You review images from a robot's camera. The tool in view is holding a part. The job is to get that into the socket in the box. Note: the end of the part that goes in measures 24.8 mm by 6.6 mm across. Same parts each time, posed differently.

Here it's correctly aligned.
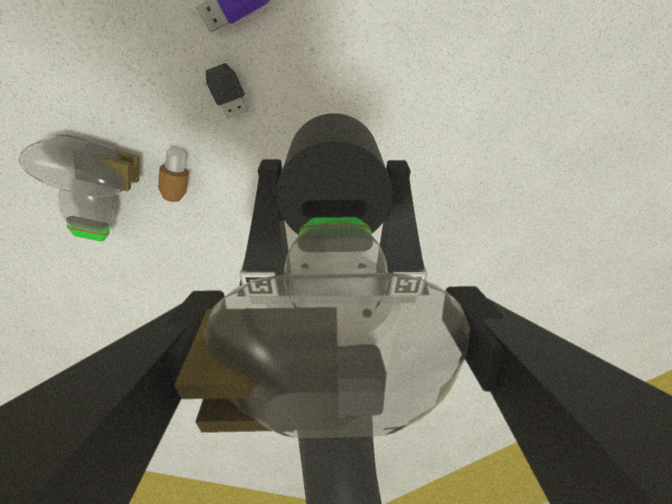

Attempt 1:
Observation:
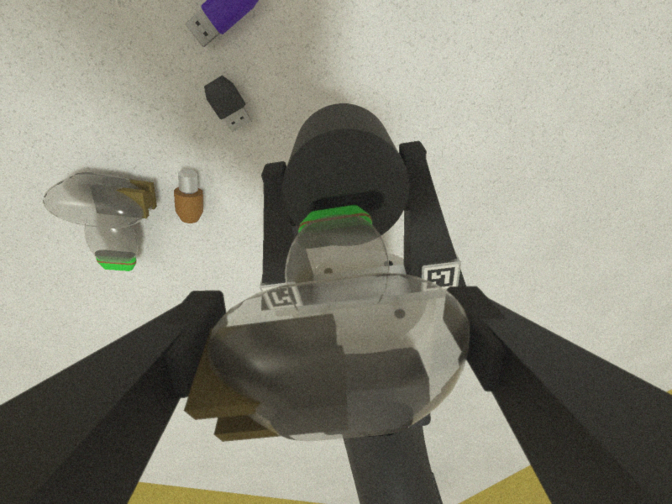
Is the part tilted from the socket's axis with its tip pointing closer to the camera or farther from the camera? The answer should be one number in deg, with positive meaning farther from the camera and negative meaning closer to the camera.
-7
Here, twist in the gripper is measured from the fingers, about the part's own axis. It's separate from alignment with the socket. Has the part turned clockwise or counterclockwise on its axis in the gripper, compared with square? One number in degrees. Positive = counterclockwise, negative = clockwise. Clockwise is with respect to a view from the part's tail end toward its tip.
9
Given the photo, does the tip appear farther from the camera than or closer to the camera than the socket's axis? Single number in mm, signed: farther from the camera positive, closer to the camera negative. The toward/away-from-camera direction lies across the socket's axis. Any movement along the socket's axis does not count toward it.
2.0
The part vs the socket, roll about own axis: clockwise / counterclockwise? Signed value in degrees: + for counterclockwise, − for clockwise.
0
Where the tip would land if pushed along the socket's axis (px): [334, 211]
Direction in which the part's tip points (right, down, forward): [-0.03, -0.66, 0.75]

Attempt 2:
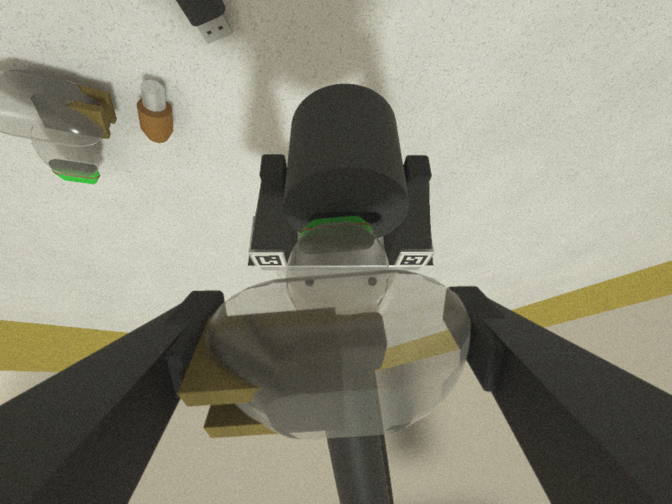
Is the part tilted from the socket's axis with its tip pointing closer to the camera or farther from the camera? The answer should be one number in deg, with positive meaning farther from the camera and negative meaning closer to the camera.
24
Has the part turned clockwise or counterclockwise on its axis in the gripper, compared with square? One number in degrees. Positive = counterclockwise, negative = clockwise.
5
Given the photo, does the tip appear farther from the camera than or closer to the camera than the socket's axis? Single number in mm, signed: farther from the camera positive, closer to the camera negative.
-0.3
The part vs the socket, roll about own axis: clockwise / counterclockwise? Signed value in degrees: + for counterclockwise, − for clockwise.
5
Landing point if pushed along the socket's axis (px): [336, 219]
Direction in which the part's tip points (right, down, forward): [-0.02, -0.58, 0.81]

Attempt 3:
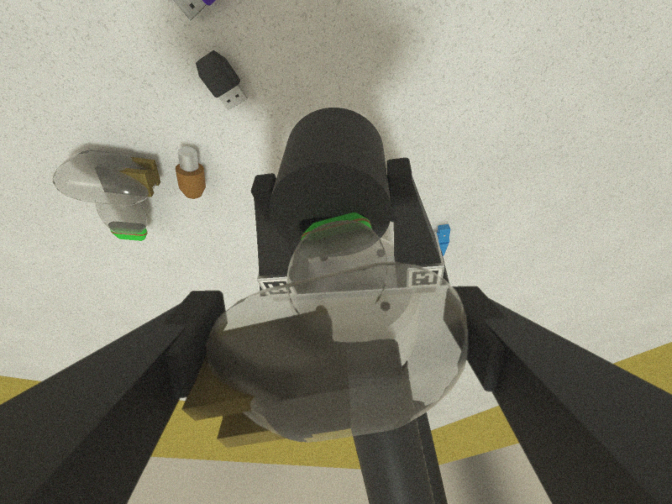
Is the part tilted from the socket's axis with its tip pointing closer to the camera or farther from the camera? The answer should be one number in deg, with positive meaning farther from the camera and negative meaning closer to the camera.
11
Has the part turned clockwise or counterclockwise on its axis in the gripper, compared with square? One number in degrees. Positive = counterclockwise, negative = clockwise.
16
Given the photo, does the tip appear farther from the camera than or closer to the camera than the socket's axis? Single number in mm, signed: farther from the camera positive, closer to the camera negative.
-2.7
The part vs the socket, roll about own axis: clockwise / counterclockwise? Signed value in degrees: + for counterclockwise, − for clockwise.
7
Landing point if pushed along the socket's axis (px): [335, 220]
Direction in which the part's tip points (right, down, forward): [-0.02, -0.58, 0.81]

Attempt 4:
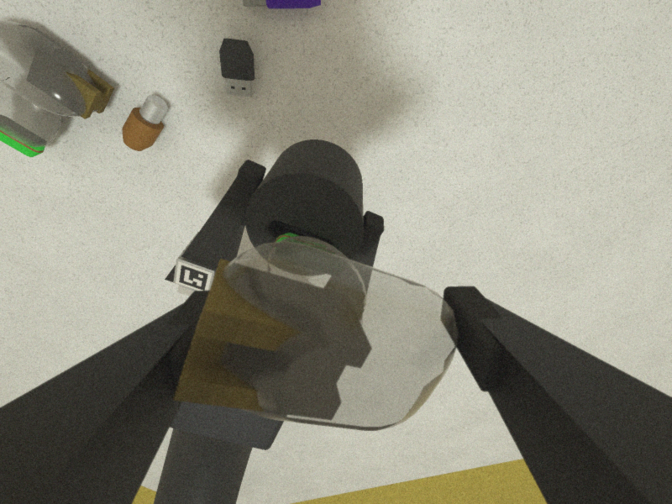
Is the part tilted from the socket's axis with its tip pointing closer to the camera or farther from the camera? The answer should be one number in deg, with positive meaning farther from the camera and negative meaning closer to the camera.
15
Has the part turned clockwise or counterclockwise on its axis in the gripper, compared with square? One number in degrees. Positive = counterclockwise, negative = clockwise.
-25
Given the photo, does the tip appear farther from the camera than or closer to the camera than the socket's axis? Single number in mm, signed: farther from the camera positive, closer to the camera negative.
0.2
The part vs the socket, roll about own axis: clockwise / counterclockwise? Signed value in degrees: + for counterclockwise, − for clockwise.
-3
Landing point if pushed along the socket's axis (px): [307, 241]
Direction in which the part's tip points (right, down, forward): [-0.21, -0.39, 0.90]

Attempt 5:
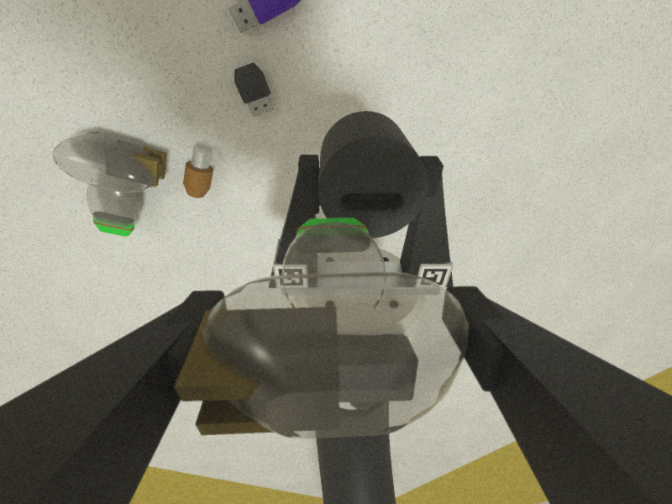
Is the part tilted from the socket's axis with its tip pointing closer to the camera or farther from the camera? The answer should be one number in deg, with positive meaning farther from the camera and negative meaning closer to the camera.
0
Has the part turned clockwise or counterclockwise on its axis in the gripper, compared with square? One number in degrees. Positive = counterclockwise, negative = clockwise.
0
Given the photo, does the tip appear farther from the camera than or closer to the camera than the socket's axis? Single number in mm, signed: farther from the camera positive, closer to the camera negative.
-2.3
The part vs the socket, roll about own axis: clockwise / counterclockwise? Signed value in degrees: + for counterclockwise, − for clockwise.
0
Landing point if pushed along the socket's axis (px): [331, 203]
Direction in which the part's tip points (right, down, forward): [-0.04, -0.58, 0.82]
